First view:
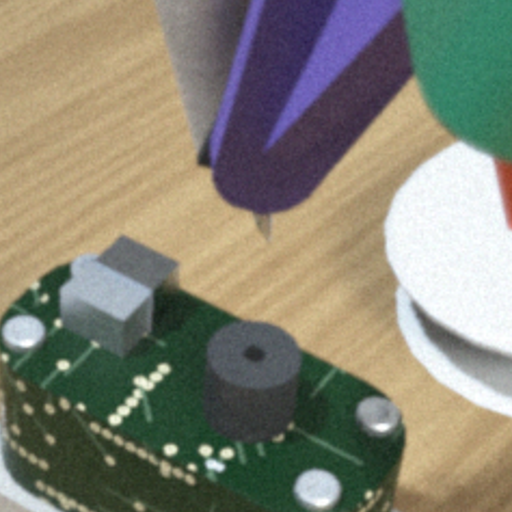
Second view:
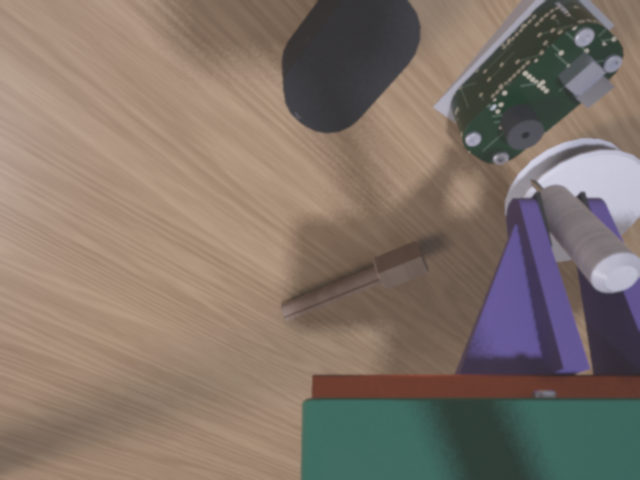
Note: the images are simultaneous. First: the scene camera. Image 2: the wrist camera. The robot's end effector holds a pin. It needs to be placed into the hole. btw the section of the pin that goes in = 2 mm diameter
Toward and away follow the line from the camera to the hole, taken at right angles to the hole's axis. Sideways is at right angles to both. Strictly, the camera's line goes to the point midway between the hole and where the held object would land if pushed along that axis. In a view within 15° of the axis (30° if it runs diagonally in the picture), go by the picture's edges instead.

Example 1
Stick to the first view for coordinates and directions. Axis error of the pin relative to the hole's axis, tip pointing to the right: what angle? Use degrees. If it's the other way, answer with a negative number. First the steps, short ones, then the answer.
Tip at (268, 241)
30 mm back along its center line: (215, 24)
If it were straight, that would be at (293, 19)
The difference has a component of 77.5 px to the left
At about 10.03 px/mm, that's 77.5 / 10.03 = 7.7 mm
Its back end leans asin(7.7 / 30) = 15° that way, so its tip points to the right
Answer: 15

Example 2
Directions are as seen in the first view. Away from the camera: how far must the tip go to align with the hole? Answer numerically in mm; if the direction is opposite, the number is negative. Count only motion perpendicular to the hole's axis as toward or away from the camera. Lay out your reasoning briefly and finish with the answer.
The first view: tip at (268, 241), hole at (254, 353)
The second view: tip at (530, 179), hole at (525, 135)
Let g be the gap along the axis, d the offset away from the first view's camera, and s the offset to the right in the first view
s ≈ 0.3 mm
In the first view it looks 12.7 mm out along the axis: 0.69 g + 0.72 d = 12.7
In the second view it looks -4.2 mm across the axis (right is positive): 0.73 d - 0.69 s = -4.2
Solving: g = 24.1 mm, d = -5.5 mm
Answer: 5.5
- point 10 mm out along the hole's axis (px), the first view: (260, 296)
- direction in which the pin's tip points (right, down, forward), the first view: [0.22, 0.66, 0.72]
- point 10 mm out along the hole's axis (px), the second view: (534, 152)
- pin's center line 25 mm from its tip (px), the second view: (567, 218)
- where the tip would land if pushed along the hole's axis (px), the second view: (509, 134)
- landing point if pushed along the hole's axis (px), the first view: (252, 386)

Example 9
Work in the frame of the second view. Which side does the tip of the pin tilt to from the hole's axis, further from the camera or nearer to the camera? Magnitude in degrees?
12° further

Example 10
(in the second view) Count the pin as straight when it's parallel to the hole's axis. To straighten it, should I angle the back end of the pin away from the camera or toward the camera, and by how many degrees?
Away from the camera, 12 degrees
